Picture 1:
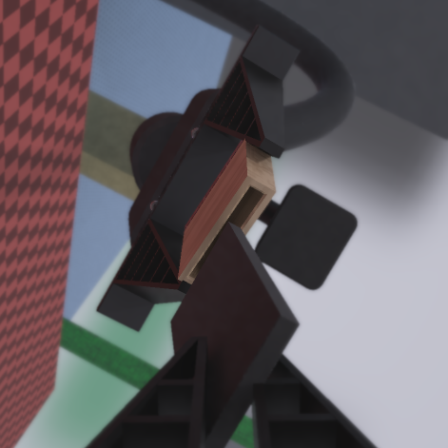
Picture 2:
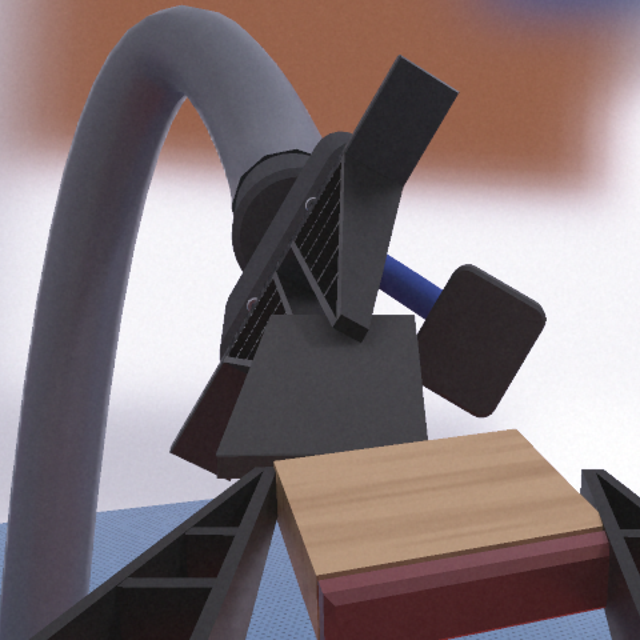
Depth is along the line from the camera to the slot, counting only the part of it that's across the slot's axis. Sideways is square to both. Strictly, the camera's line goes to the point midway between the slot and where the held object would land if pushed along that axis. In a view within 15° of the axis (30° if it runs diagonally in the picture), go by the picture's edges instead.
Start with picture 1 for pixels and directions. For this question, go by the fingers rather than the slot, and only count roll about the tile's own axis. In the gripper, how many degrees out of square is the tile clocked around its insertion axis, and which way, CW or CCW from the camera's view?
31° CW

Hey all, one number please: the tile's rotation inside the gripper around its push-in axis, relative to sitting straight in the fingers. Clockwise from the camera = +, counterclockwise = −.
31°

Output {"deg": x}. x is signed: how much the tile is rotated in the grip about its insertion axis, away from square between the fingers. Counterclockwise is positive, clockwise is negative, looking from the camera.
{"deg": -31}

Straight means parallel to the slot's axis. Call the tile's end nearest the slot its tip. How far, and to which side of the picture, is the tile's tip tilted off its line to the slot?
7° to the left

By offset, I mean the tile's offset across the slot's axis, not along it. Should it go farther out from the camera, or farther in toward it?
Farther in toward the camera, 9.2 mm.

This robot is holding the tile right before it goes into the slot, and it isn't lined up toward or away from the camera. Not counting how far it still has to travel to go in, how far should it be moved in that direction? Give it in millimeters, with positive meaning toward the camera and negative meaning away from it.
+9.2 mm

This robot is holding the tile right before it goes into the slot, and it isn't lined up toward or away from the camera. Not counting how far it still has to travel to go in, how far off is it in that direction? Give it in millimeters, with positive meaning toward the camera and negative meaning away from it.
-9.2 mm

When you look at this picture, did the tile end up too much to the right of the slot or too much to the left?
left

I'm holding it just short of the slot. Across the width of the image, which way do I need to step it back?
To the right.

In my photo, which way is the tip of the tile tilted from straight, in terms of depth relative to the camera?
Away from the camera

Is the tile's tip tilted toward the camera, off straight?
No.

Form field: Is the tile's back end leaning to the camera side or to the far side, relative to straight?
The back end leans 14° to the camera side.
